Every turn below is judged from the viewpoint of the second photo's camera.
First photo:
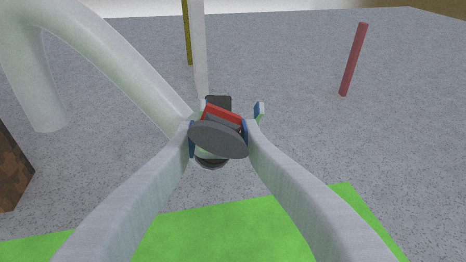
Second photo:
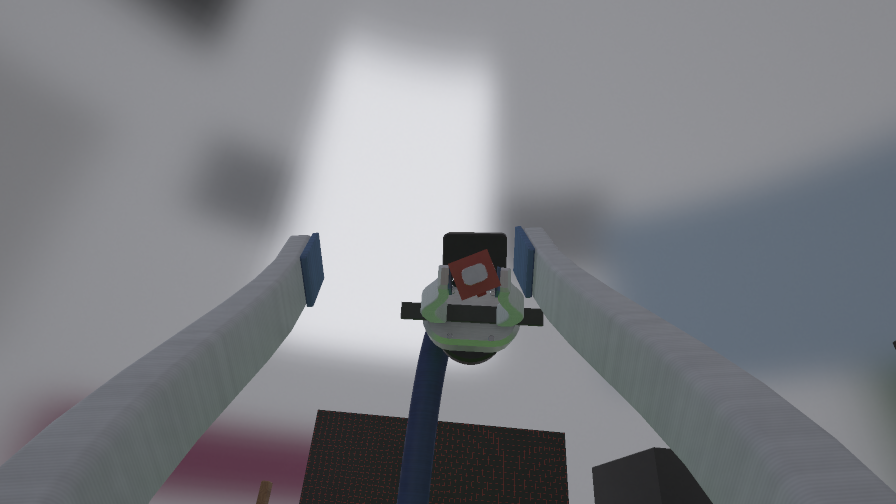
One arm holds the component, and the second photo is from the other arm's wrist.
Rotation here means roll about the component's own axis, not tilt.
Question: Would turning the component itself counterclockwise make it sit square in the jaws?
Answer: No
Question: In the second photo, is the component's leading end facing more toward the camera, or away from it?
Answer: Toward
